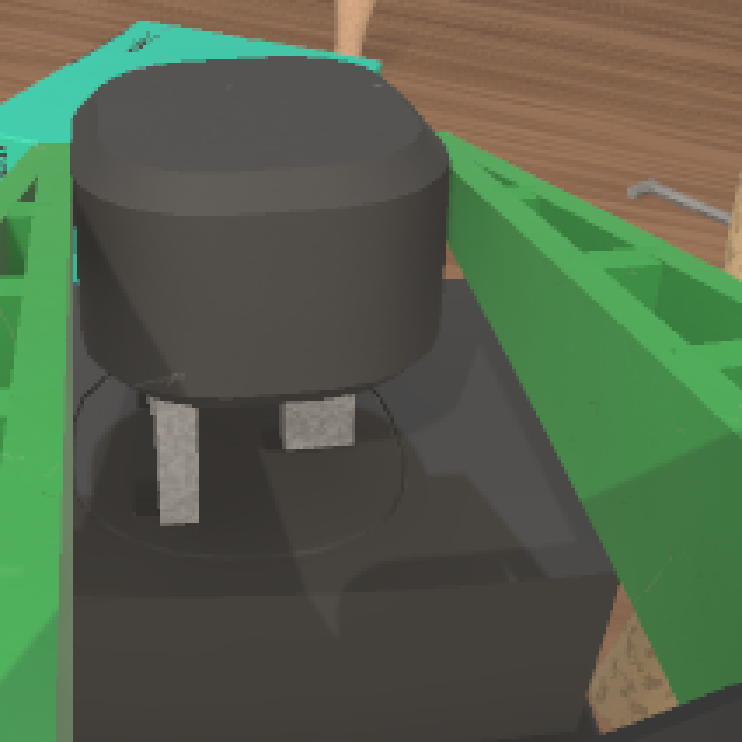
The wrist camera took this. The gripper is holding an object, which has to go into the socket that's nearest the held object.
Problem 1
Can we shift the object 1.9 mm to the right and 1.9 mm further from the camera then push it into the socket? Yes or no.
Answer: No. That move goes the wrong way. Roll the object 3 degrees clockwise, as seen from its tail end. Move the object 1.9 mm to the left and 1.9 mm further from the camera. Then slide it straight in.
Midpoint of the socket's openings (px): [236, 440]
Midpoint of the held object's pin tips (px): [252, 446]
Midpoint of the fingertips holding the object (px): [244, 158]
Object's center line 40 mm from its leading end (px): [251, 121]
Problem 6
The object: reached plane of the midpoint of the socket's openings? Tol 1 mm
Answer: Yes
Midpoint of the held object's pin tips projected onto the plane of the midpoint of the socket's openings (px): [252, 450]
